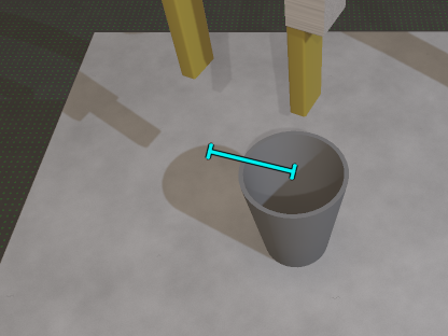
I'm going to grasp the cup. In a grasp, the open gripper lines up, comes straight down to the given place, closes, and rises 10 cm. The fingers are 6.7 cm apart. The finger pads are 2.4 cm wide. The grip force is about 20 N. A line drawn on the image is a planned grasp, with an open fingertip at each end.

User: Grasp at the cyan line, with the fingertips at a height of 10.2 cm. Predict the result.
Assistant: The fingers miss it, and close on air.
